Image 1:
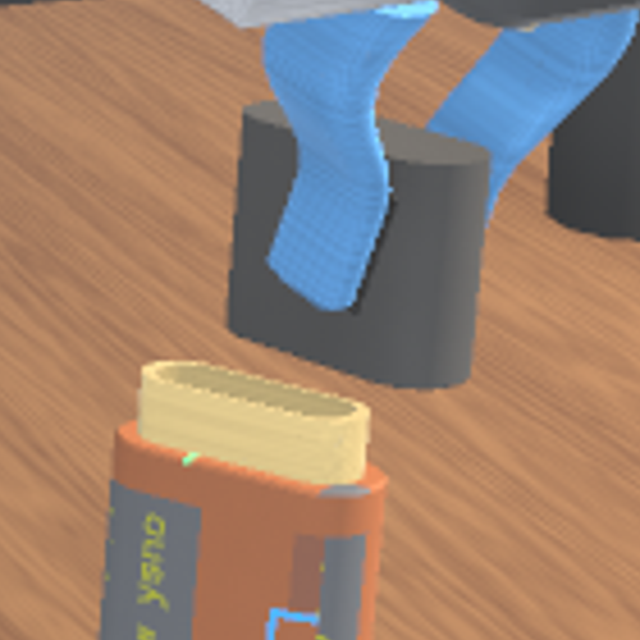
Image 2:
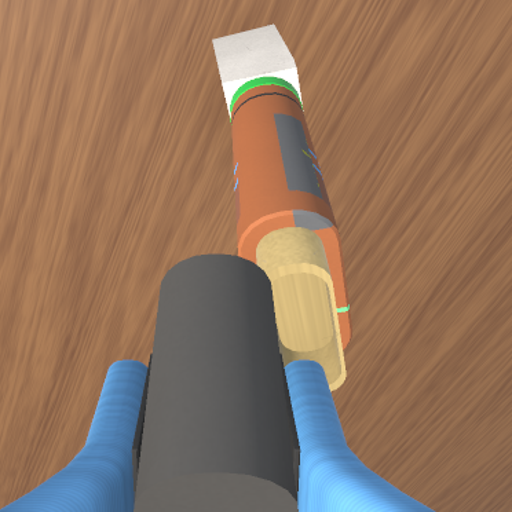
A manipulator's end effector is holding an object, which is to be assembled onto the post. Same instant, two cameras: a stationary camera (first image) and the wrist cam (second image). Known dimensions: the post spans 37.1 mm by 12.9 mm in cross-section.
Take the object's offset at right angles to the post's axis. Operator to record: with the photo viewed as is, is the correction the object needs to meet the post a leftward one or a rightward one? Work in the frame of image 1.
Leftward
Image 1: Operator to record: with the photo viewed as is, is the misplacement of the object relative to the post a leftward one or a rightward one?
Rightward
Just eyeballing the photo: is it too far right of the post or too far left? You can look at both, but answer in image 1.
It's too far right.
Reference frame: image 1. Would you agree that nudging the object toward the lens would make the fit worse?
No
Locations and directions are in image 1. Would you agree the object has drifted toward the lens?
No
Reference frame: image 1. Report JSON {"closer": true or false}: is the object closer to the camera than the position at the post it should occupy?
{"closer": false}
